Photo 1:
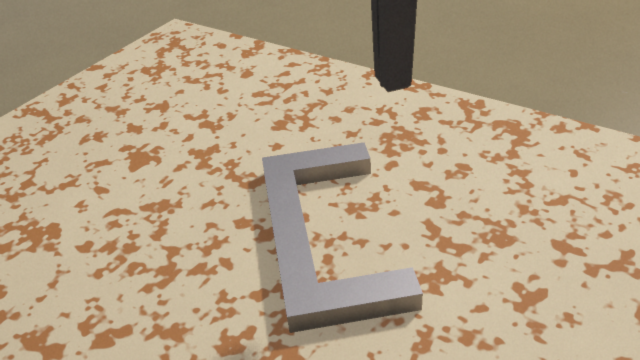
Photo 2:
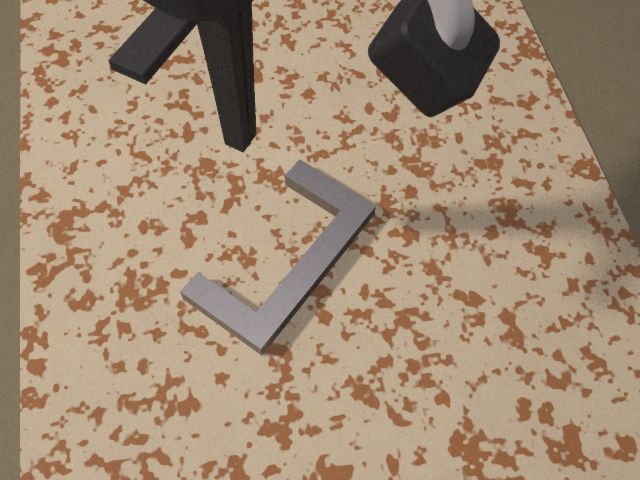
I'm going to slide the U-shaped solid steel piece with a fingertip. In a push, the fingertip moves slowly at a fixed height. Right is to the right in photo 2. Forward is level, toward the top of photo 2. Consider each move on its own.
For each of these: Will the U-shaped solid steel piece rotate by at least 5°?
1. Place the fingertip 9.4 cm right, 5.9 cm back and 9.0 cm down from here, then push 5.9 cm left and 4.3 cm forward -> Yes
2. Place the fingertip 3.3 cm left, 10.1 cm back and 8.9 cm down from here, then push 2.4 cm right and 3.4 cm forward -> No
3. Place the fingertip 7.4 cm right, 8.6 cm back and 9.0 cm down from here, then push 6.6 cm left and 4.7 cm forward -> Yes
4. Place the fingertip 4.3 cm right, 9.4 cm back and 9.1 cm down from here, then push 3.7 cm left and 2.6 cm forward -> Yes
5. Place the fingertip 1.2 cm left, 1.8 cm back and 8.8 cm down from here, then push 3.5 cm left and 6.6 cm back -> Yes
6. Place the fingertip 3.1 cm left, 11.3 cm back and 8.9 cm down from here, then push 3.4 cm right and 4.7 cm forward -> No
